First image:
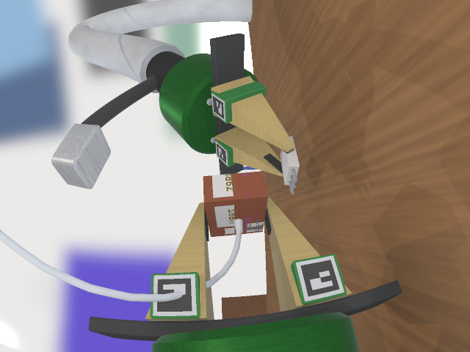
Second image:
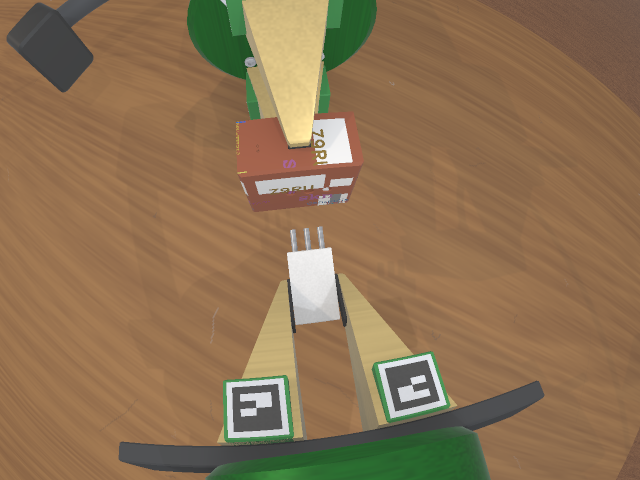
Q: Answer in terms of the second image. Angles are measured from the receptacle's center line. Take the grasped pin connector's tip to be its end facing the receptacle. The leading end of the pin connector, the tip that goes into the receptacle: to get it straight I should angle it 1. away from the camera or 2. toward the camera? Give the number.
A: 1
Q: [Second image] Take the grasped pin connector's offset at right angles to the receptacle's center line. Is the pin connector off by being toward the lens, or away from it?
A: Away from the lens, 32.5 mm.
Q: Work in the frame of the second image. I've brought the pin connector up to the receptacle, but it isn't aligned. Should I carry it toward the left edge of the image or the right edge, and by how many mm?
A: The right edge, 2.4 mm
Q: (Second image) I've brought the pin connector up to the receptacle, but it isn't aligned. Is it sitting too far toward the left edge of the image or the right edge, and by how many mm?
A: The left edge, 2.4 mm
